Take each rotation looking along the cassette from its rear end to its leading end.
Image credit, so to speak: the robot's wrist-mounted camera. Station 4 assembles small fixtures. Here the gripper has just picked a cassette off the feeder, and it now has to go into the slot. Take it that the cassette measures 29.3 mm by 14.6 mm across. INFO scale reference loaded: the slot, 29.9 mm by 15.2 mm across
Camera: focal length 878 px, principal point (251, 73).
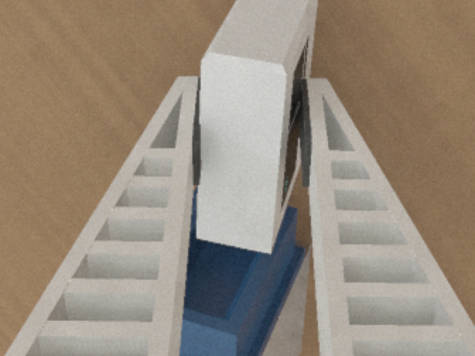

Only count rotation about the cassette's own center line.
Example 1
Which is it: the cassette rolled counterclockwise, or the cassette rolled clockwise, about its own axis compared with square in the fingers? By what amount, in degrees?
Clockwise, 13°
